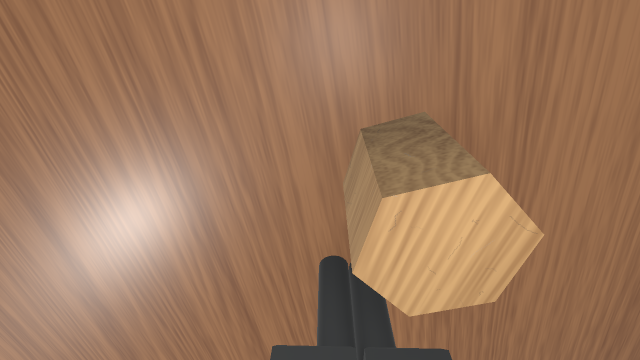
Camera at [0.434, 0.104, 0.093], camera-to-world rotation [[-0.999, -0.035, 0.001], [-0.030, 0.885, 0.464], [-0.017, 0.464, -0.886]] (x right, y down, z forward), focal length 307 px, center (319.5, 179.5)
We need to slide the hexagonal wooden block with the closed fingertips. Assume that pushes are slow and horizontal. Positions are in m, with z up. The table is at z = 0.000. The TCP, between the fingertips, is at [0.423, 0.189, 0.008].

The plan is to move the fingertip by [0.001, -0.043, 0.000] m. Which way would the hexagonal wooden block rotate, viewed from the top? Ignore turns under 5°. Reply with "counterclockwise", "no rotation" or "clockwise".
clockwise

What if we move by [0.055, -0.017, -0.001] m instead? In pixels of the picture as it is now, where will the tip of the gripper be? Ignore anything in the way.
[195, 231]

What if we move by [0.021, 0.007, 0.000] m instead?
[292, 286]

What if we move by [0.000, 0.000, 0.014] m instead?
[350, 305]

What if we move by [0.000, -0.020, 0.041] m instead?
[363, 343]
